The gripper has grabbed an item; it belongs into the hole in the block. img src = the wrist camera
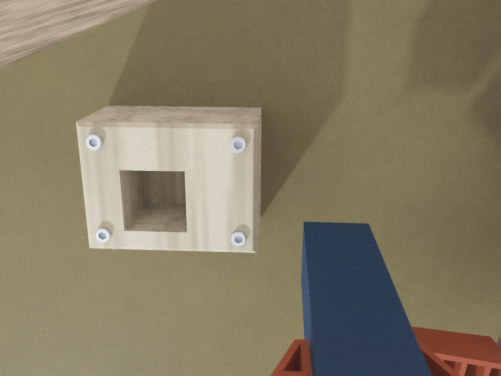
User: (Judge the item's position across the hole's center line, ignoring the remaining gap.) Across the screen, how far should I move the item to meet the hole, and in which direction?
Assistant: 55 mm to the left
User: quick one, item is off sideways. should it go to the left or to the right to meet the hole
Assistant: to the left
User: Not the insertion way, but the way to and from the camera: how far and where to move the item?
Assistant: 4 mm closer to the camera
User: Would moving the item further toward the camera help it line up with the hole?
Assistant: Yes
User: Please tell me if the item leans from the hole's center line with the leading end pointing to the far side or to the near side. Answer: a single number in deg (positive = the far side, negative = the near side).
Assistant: 1
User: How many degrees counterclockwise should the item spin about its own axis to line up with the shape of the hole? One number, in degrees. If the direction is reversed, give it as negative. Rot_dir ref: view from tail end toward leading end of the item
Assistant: 0
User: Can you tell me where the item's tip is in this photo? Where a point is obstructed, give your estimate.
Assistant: [334, 252]
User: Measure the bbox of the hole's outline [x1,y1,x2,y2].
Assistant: [119, 170, 187, 232]
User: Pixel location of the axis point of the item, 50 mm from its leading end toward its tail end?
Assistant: [355, 357]
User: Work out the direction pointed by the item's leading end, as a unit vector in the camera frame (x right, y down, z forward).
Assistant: [0.07, -0.30, 0.95]
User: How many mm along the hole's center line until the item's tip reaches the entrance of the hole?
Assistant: 4 mm
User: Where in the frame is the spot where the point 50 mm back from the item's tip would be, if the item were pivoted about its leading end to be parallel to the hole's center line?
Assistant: [359, 361]
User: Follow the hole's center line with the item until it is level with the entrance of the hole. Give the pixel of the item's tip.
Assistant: [332, 246]
